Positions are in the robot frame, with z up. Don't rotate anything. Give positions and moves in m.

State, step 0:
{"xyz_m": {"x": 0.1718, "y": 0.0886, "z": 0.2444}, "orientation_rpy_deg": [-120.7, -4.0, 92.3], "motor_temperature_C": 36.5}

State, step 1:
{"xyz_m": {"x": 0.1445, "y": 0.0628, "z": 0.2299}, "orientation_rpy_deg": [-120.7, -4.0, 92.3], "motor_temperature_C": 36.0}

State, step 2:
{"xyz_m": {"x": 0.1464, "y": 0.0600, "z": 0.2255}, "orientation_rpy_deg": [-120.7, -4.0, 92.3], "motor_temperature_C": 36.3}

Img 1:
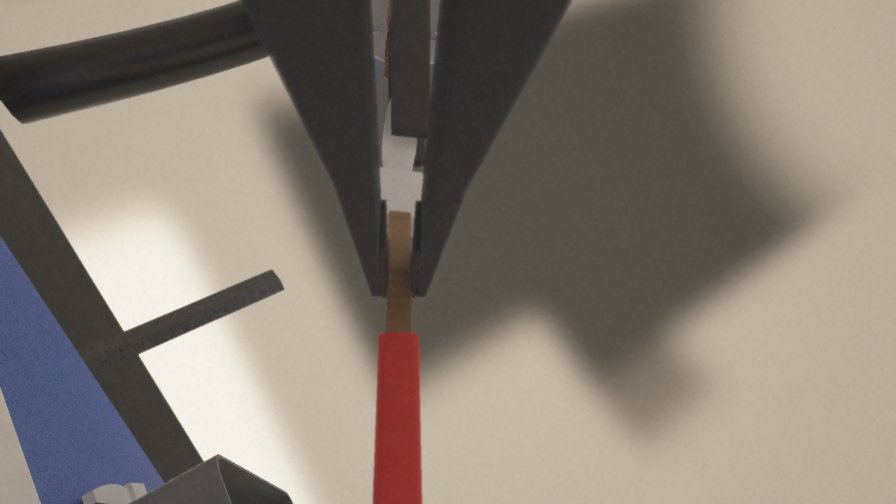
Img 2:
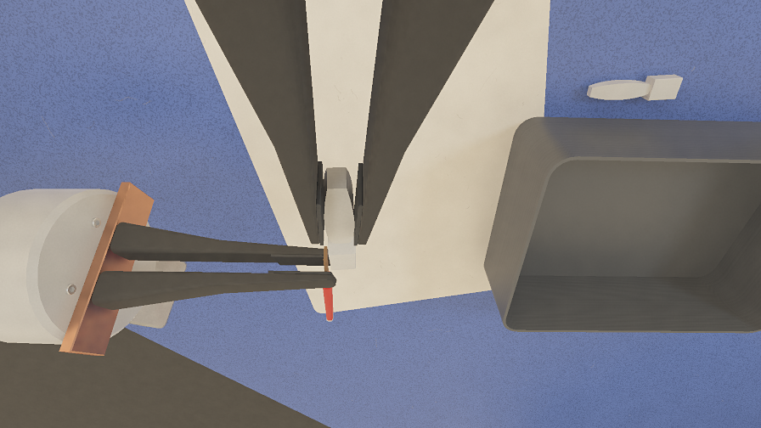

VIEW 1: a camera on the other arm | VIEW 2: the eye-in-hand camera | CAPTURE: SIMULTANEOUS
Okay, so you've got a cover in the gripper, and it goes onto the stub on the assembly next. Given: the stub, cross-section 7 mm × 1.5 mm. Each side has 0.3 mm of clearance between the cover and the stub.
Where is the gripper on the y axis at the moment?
0.0600 m

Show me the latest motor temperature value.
36.3 C

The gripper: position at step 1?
{"x": 0.1445, "y": 0.0628, "z": 0.2299}
